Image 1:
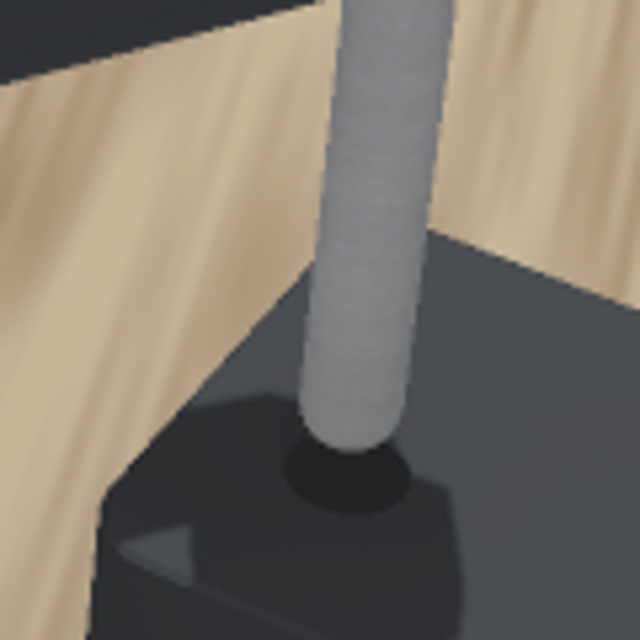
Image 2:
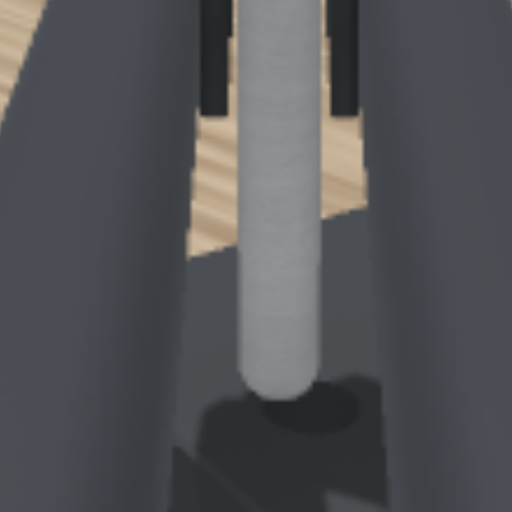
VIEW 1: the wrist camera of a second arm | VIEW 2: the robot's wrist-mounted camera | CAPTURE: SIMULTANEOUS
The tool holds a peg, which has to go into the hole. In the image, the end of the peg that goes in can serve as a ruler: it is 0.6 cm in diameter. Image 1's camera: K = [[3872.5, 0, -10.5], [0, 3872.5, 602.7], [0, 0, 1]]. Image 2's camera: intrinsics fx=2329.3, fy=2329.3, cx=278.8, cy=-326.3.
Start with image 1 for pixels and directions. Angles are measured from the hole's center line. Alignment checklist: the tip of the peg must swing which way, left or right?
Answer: left
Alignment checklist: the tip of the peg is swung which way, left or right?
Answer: right
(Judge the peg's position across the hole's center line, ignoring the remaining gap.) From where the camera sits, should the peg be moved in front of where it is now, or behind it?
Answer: in front
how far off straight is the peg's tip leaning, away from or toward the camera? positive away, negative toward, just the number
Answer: -2°
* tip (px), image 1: (346, 439)
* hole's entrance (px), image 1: (347, 472)
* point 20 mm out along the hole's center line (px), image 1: (391, 190)
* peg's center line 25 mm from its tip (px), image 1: (391, 72)
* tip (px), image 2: (279, 394)
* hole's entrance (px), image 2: (311, 406)
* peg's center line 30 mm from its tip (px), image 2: (279, 20)
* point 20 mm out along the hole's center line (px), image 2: (324, 159)
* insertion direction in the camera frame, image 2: [-0.04, 0.97, 0.24]
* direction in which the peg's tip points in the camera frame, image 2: [0.00, 0.97, 0.25]
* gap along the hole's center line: 0.2 mm
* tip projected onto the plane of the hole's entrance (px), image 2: (279, 396)
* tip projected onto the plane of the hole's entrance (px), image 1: (346, 441)
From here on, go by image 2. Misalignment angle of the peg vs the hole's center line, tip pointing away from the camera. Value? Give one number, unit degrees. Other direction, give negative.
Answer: 0
